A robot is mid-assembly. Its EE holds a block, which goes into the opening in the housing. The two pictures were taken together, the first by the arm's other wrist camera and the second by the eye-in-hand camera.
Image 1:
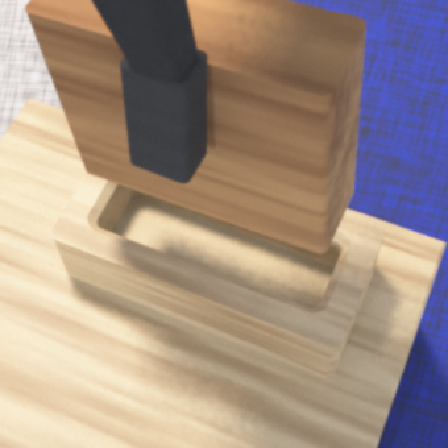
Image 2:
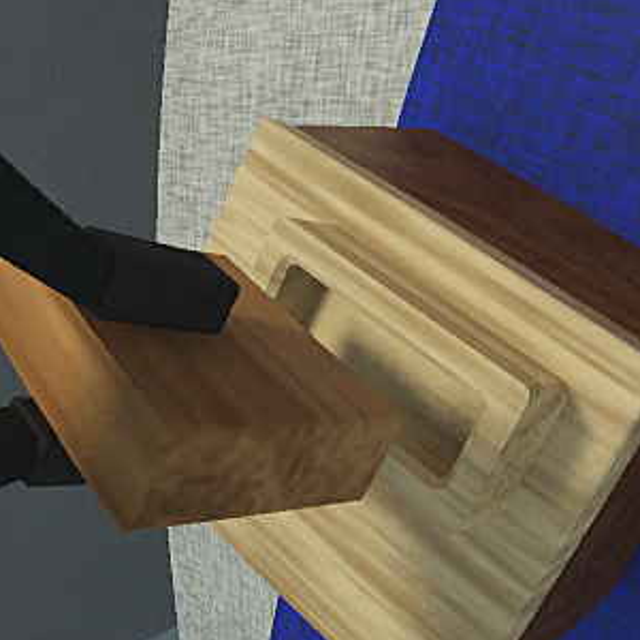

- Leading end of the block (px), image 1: (215, 179)
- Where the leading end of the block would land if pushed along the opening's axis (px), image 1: (218, 231)
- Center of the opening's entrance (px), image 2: (356, 365)
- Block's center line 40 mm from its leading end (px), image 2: (102, 360)

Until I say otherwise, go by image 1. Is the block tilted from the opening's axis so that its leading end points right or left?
Right
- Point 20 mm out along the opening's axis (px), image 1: (214, 186)

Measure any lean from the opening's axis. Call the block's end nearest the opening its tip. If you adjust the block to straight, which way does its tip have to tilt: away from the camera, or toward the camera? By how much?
Away from the camera, 2.5 degrees

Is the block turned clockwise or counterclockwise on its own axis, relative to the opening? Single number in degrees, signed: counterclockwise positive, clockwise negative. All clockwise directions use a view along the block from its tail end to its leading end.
-1.5
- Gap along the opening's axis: 23.1 mm
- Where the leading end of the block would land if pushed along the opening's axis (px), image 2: (357, 366)
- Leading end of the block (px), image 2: (283, 368)
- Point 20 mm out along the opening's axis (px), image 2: (293, 367)
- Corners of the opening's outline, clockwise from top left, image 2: (285, 259), (481, 404), (439, 484), (253, 332)
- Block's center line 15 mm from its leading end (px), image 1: (208, 136)
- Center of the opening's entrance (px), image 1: (217, 231)

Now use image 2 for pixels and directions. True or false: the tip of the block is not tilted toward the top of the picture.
True

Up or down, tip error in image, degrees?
Down 3.0°
